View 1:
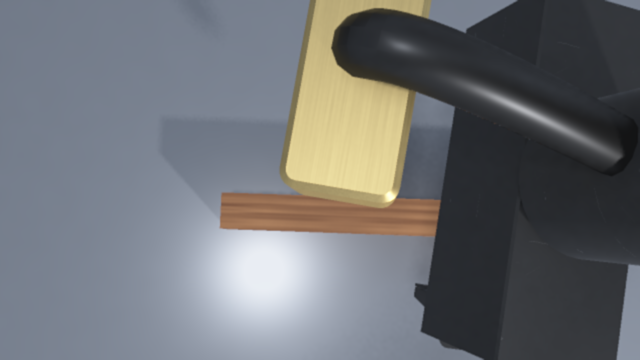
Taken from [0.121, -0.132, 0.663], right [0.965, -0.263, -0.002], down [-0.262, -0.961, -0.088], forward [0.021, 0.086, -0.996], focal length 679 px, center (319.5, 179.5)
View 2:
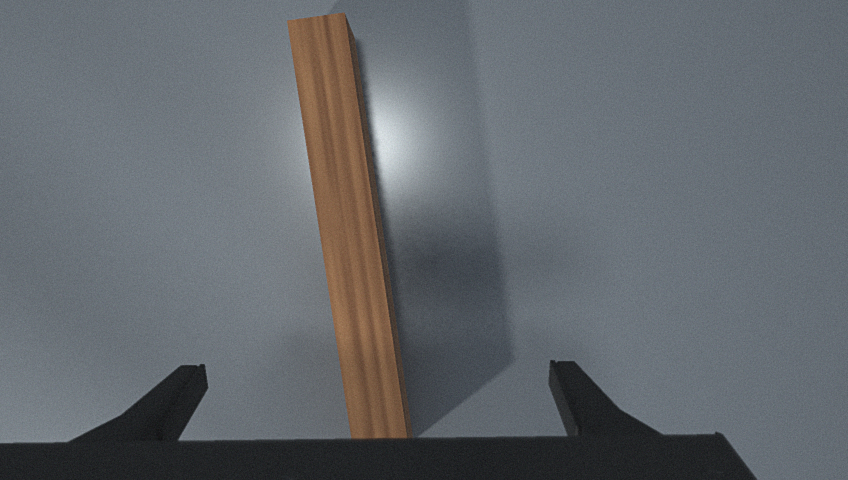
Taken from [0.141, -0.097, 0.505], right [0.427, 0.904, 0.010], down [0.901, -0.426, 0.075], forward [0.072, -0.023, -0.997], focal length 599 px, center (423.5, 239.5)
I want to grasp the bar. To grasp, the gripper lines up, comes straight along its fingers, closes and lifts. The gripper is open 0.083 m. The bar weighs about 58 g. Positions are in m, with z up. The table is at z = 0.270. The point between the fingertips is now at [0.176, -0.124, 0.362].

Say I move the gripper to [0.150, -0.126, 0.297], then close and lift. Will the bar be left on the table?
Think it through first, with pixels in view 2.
Open fingertips: [233, 255] and [472, 253]
Their height above the table: 0.027 m
Way in: clear.
The fingers overlap it by 0.006 m from their tips.
Width at the pads: 0.019 m
Once gripped, the pads press on it about 5° from head-on.
Weight: about 58 g
Center of mass: [356, 251]
The pads can hold that.
Answer: No.

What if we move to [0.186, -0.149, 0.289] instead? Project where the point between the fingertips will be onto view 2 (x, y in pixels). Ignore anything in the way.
[342, 368]

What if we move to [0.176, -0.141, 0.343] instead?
[326, 379]

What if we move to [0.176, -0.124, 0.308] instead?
[389, 325]

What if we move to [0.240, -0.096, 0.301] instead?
[541, 451]

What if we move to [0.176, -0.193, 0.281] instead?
[228, 387]

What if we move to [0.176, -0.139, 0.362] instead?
[321, 400]

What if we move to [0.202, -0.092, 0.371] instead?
[551, 427]
